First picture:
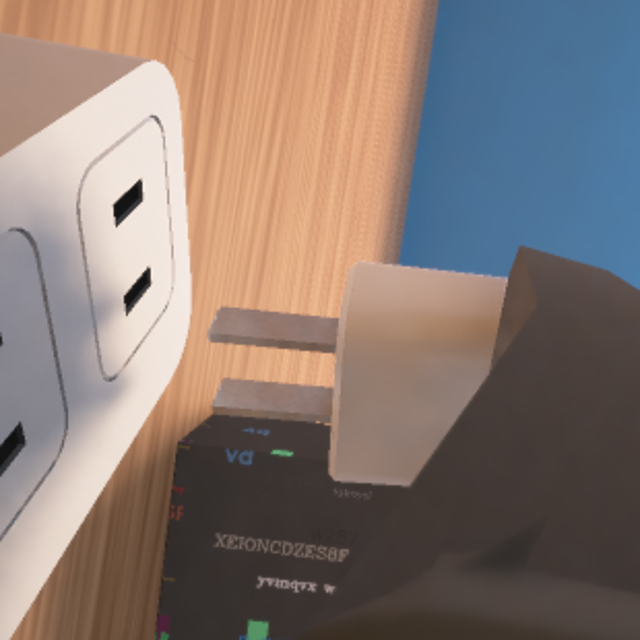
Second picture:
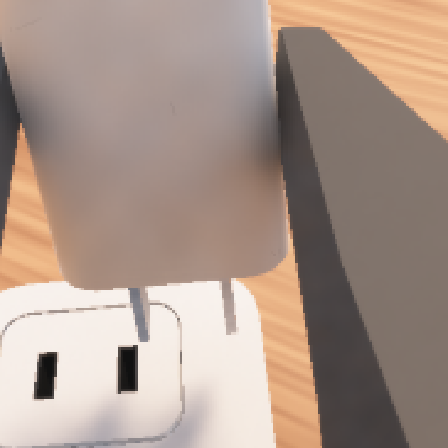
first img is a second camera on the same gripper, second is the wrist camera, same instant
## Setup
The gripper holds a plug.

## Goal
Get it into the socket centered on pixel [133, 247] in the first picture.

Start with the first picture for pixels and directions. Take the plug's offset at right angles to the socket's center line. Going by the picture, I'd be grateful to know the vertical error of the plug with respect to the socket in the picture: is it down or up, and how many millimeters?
Down, 13.2 mm
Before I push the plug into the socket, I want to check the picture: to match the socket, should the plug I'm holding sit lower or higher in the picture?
higher
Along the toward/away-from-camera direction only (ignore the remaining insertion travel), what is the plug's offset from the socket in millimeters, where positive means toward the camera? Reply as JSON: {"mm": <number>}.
{"mm": -10.3}
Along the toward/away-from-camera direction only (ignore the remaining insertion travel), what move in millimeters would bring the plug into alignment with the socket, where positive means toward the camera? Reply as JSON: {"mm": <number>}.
{"mm": 10.3}
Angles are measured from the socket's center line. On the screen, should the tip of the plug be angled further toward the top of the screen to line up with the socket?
Yes
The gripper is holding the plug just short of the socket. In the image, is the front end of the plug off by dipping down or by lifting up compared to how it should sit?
down
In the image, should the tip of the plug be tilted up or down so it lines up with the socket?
up
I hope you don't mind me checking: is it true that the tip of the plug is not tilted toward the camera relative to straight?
No
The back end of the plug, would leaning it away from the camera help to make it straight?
No
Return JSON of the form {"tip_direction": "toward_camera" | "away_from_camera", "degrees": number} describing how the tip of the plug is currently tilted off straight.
{"tip_direction": "toward_camera", "degrees": 3.4}
